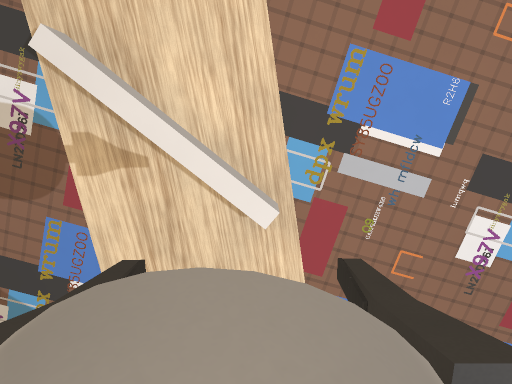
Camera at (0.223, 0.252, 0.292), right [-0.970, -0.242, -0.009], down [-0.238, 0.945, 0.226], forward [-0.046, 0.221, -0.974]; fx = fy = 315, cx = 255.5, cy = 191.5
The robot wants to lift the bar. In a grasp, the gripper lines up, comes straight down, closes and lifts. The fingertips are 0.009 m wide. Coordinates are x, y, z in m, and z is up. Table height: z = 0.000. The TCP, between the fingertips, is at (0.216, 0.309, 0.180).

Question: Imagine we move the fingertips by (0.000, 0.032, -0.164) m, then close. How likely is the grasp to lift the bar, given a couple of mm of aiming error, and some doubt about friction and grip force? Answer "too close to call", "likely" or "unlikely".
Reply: unlikely

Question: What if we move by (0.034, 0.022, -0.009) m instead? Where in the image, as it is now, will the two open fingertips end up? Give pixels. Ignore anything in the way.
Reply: (66, 285) and (239, 284)

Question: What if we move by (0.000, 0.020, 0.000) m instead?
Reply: (137, 314) and (321, 313)

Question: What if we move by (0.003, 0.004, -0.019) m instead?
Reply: (154, 255) and (318, 254)
